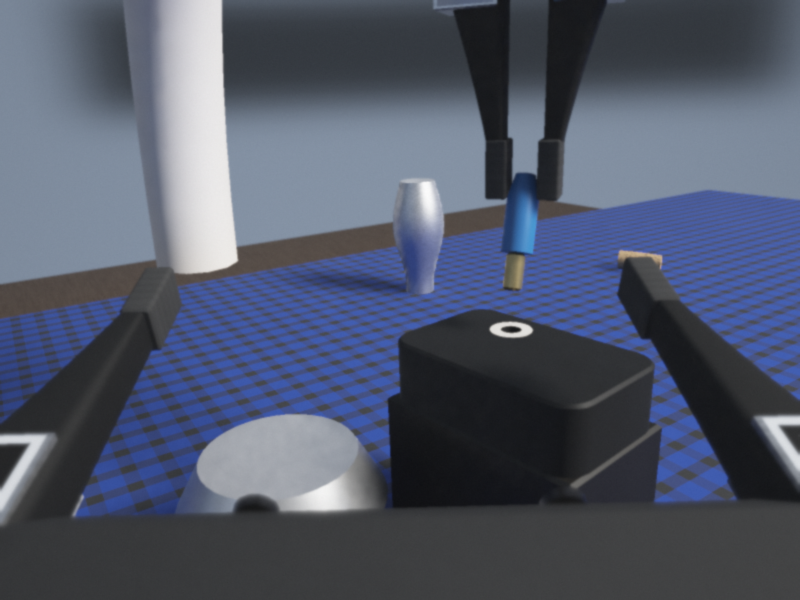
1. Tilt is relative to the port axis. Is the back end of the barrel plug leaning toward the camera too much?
No
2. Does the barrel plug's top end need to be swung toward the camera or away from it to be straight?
The top end needs to be swung toward the camera.
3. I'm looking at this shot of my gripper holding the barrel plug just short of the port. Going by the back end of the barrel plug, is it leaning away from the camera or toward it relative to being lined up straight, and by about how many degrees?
Away from the camera, 19.8°
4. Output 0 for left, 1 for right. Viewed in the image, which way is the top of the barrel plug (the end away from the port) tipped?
1
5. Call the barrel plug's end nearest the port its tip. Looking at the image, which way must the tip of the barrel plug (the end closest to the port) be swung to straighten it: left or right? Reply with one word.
right
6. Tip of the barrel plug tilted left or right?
Left
